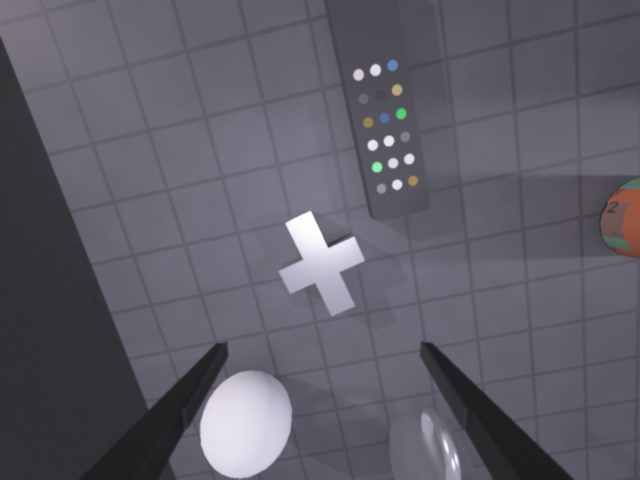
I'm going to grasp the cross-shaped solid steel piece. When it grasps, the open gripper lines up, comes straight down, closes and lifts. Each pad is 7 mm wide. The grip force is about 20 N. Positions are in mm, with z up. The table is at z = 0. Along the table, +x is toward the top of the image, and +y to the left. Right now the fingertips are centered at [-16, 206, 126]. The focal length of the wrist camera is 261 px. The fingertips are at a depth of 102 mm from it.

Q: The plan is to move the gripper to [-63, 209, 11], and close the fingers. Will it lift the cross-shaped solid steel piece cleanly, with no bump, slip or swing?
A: No.
